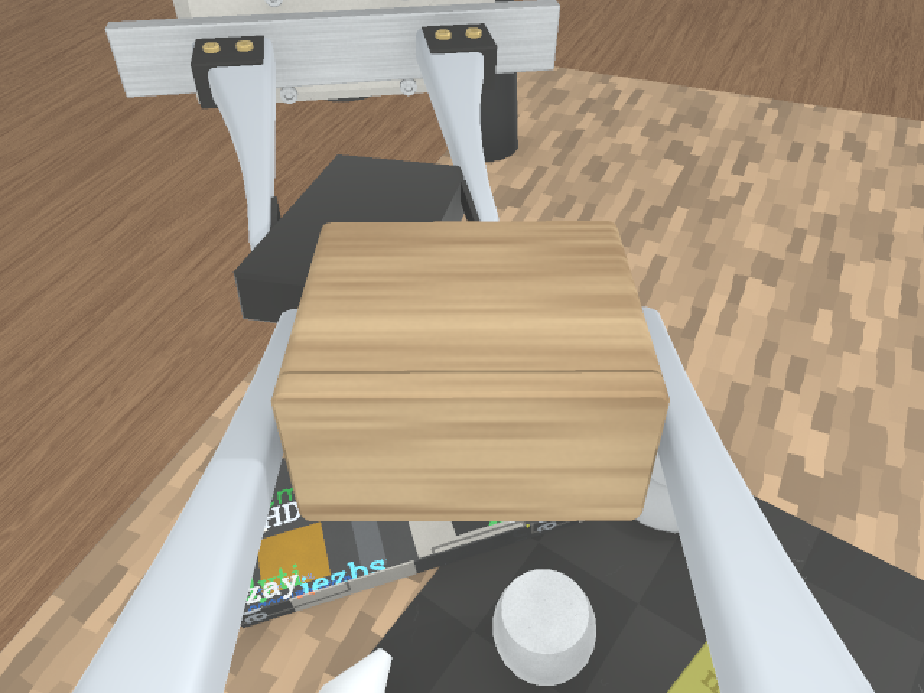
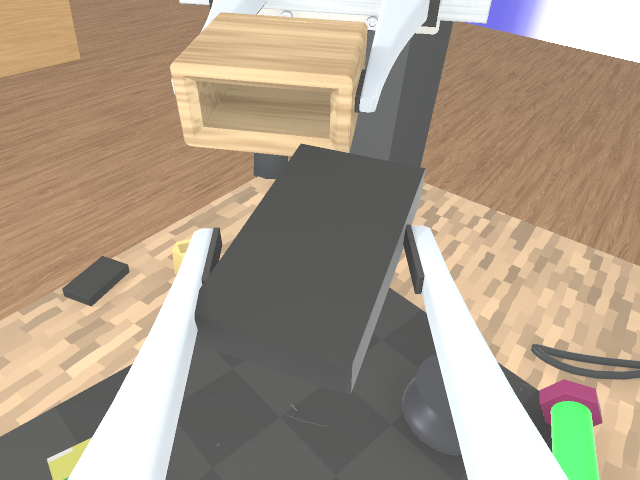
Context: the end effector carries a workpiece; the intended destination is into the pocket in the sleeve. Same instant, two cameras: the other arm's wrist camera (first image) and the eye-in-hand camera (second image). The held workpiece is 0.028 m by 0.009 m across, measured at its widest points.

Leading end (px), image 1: (319, 308)
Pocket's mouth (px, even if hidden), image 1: (469, 284)
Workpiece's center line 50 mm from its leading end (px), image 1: (403, 179)
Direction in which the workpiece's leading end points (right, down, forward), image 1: [-0.20, 0.59, -0.78]
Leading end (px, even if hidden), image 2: (361, 170)
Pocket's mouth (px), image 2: (261, 114)
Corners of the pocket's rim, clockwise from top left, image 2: (192, 85), (329, 96), (328, 143), (200, 131)
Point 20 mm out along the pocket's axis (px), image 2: (236, 163)
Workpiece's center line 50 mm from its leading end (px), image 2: (265, 354)
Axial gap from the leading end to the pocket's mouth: 5.5 mm
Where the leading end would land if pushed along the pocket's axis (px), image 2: (363, 157)
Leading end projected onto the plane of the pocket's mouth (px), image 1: (313, 330)

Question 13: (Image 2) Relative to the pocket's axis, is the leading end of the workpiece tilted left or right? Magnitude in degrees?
Right, 9.7°

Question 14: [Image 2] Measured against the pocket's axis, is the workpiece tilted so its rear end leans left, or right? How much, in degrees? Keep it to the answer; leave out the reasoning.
Left, 9.7°

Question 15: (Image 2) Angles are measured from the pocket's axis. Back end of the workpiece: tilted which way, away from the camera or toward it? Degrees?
Away from the camera, 6.7°

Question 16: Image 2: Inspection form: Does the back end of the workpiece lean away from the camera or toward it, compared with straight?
The back end leans 6.7° away from the camera.

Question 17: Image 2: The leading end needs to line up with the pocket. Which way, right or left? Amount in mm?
Left, 24.9 mm

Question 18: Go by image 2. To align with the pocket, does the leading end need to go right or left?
Left

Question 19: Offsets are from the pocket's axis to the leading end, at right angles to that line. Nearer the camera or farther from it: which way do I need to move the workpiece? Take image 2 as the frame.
Nearer the camera.

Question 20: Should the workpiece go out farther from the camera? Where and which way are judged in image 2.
No
